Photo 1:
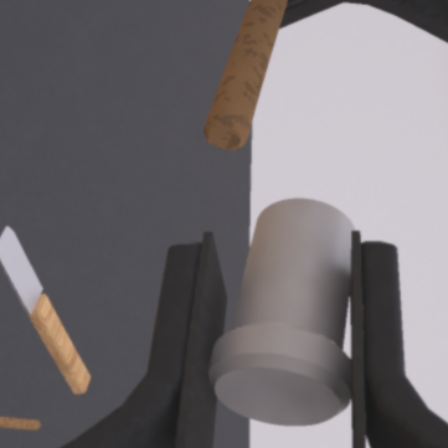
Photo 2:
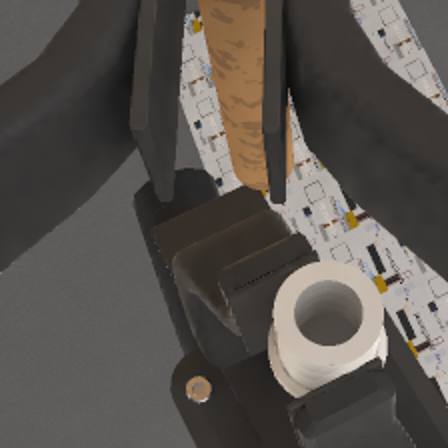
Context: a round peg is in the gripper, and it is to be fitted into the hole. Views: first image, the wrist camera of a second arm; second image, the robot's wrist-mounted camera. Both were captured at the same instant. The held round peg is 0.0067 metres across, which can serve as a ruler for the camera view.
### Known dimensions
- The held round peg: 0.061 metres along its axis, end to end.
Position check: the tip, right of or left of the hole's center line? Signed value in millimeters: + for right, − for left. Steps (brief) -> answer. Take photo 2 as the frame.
Tip at [263, 164], hole at [328, 313]
Gap along the axis ≈ 17.2 mm
Pushed straight in, it lands at [269, 213]
Its miss has a component of 52.9 px left
Scale that way ≈ 8.28 px/mm
Offset = 52.9 / 8.28 = 6.4 mm
So: -6.4
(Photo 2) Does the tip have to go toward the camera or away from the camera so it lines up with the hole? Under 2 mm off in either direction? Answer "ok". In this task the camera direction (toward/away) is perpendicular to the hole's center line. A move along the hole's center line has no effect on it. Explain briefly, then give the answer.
Photo 2: tip at [263, 164], hole at [328, 313]
Photo 1: tip at [224, 137], hole at [305, 233]
Let g be the gap along the axis, d the offset away from photo 2's camera, and s the offset to the right in photo 2
s ≈ -6.4 mm
In photo 2 it looks 16.0 mm out along the axis: 0.23 g + 0.97 d + 0.1 s = 16.0
In photo 1 it looks 12.0 mm out along the axis: 0.77 g - 0.35 d - 0.54 s = 12.0
Solving: g = 17.1 mm, d = 13.1 mm
So: toward
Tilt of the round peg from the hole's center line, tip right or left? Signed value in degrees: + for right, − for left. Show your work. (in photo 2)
Tip at [263, 164]
30 mm back along its center line: [244, 35]
If it were straight, that would be at [248, 38]
The difference has a component of 3.6 px left
At about 11.72 px/mm, that's 3.6 / 11.72 = 0.3 mm
Its rear end leans asin(0.3 / 30) = 1° that way, so its tip points right
So: 1
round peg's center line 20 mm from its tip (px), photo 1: [249, 59]
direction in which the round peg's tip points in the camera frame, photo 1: [-0.09, 0.83, -0.55]
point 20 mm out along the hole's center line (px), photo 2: [330, 269]
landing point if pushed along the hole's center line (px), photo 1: [196, 223]
